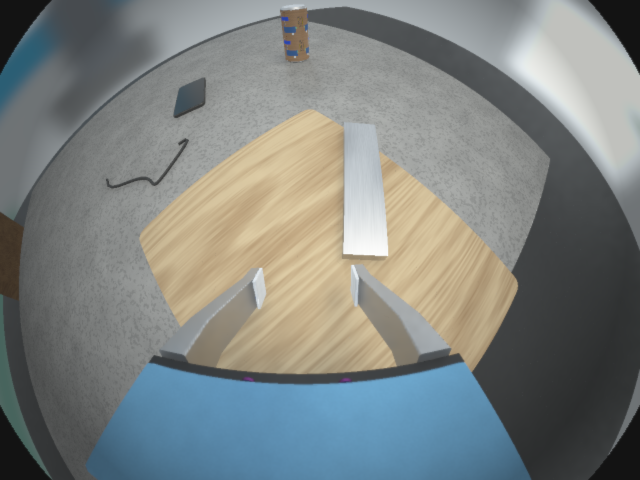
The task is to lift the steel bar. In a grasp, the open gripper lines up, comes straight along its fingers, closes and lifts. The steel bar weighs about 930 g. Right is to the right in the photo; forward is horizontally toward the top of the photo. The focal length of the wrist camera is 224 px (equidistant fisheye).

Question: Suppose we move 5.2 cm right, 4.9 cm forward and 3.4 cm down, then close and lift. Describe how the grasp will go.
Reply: It swings in the fingers, since they grip too far from its center of mass.

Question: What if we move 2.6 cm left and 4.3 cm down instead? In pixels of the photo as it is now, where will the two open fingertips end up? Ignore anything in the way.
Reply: (249, 289) and (316, 288)

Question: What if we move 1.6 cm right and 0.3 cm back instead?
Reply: (285, 285) and (372, 281)
